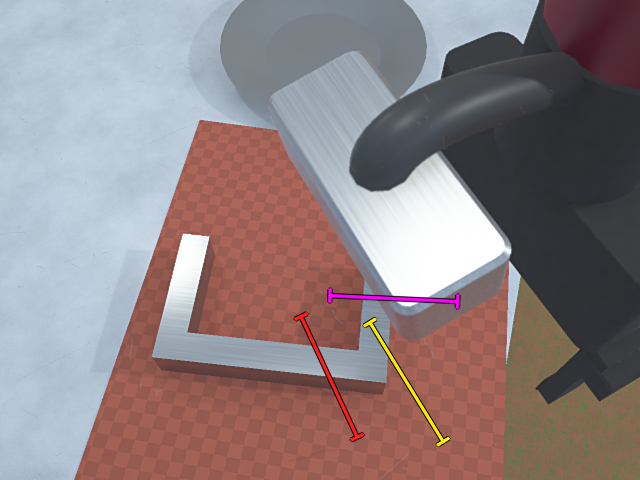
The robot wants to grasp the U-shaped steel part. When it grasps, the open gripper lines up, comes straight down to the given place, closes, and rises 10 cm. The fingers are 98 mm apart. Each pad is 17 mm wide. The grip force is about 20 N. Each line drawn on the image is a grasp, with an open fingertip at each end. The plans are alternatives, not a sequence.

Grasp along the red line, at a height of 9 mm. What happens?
It swings in the fingers, since they grip too far from its center of mass.

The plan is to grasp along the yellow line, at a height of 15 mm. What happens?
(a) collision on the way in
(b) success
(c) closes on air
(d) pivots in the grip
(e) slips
a

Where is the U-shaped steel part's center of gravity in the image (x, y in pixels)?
[276, 330]
